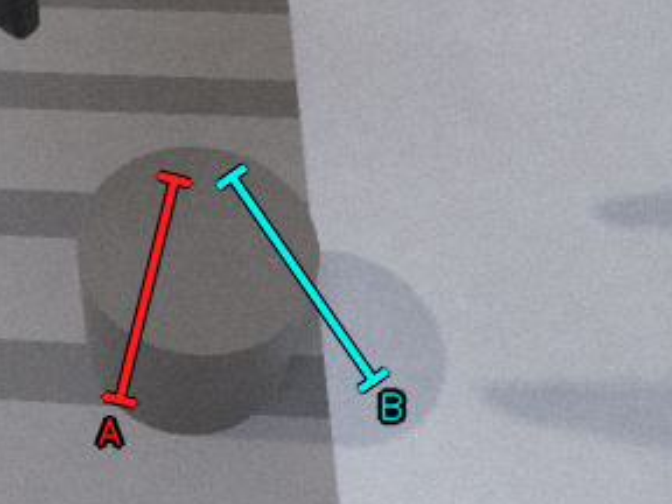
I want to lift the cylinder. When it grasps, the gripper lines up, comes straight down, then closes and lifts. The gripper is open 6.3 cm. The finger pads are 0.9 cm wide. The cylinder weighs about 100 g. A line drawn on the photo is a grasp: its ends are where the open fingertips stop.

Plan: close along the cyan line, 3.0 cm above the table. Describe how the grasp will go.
A finger catches its edge, and pushes it aside.
